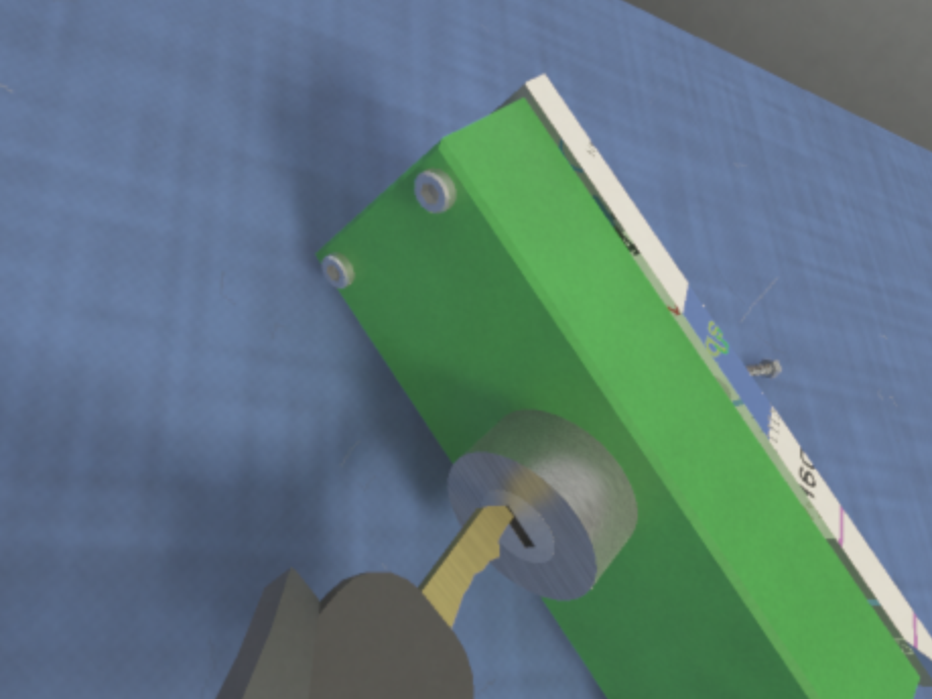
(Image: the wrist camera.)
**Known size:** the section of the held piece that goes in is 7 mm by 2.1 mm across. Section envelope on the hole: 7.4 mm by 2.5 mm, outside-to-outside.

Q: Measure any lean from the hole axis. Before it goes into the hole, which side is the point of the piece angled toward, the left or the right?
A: It's angled toward the left.
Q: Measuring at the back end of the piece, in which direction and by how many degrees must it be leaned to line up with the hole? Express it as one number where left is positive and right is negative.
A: +6°
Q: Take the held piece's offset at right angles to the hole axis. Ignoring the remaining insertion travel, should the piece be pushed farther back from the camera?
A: Yes.
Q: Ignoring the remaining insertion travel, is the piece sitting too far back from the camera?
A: No.
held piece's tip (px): [504, 511]
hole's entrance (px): [516, 526]
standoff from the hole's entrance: 0.3 mm
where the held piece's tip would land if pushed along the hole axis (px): [506, 510]
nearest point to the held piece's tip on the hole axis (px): [515, 527]
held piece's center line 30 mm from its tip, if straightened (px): [371, 653]
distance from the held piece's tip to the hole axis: 2.9 mm
